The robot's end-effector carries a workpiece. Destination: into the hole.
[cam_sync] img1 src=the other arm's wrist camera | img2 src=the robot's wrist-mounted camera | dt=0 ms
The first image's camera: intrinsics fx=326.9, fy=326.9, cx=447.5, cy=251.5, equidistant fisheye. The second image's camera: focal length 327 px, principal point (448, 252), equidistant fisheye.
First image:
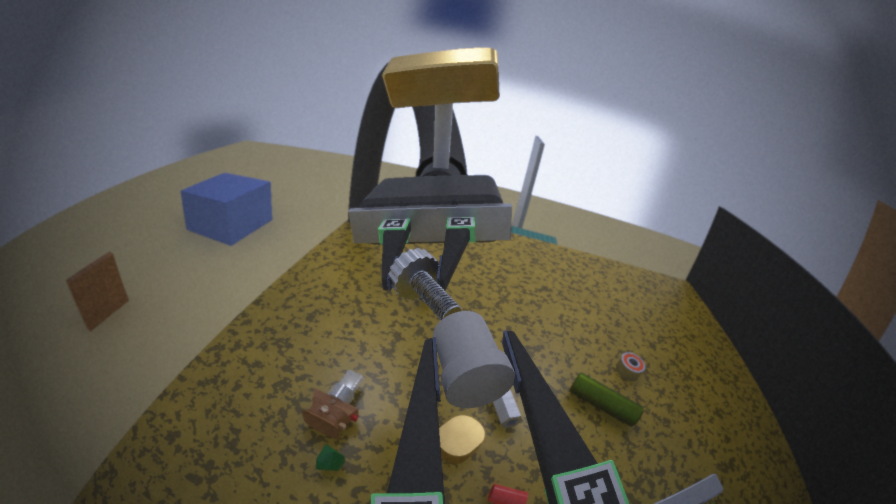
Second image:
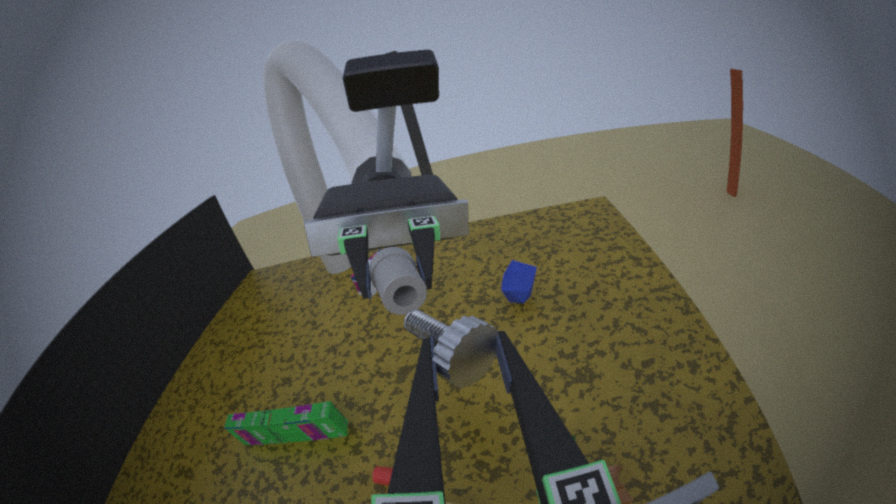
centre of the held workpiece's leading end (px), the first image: (452, 315)
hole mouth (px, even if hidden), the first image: (459, 331)
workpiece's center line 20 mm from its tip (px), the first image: (426, 287)
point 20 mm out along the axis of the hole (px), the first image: (446, 298)
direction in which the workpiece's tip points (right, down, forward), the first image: [0.56, 0.50, -0.66]
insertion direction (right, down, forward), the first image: [0.23, 0.50, -0.84]
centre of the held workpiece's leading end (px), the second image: (413, 320)
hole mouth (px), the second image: (405, 296)
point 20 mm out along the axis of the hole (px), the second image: (418, 323)
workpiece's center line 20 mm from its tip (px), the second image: (446, 340)
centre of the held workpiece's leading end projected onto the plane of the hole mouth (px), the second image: (405, 303)
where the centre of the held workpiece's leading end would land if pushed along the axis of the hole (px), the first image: (460, 337)

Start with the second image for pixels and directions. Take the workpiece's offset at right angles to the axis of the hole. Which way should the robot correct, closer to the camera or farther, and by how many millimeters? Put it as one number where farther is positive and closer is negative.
-3.5 mm

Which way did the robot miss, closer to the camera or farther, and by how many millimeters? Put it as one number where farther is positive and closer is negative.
+3.5 mm

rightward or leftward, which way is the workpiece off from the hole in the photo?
leftward

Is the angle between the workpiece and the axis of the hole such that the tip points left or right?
left

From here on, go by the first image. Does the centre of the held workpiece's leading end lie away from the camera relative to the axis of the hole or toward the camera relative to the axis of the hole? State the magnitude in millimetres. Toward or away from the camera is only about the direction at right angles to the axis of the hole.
3.8 mm away

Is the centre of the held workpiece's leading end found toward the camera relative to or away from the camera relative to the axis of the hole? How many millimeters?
3.8 mm away
